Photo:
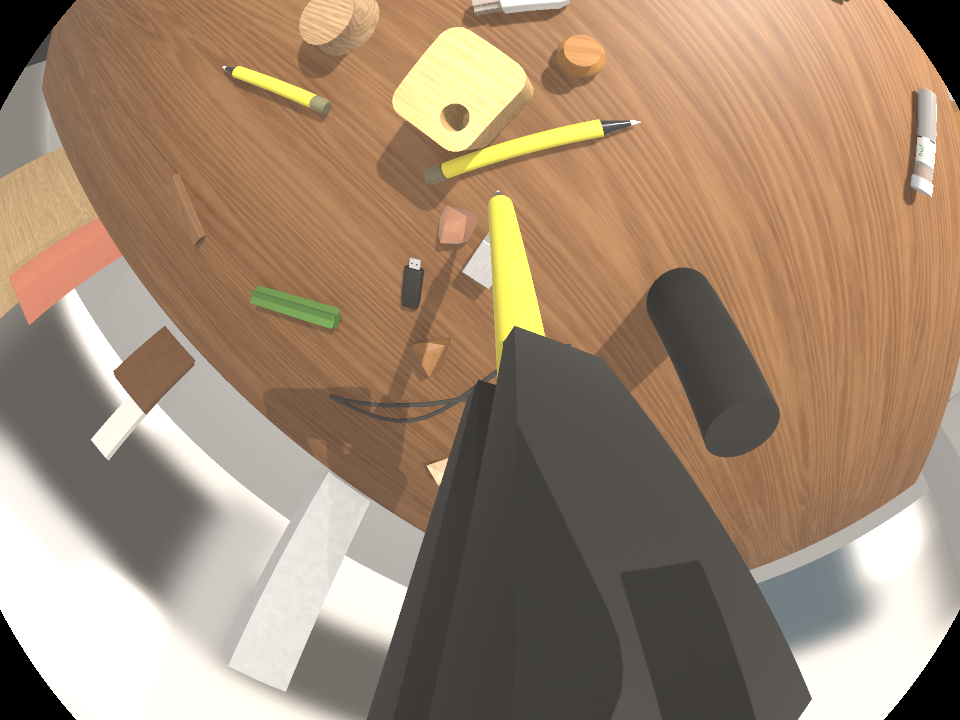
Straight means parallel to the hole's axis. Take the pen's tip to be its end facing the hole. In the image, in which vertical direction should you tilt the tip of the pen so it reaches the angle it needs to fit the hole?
Down
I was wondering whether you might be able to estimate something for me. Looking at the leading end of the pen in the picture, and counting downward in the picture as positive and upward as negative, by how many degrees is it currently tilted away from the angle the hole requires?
-7.4°
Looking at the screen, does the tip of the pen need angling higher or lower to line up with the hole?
Lower
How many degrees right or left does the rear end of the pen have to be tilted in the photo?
12.7° left.
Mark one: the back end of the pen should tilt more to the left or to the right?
left
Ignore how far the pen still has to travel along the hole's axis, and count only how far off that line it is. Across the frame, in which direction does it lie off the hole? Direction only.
right
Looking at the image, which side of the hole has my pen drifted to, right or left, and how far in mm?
Right, 21.0 mm
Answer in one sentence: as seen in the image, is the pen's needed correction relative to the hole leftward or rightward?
Its needed correction is leftward.
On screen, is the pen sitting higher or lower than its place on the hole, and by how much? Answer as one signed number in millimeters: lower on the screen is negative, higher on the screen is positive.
-35.7 mm
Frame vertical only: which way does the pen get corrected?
Toward the top
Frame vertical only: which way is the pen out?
Toward the bottom
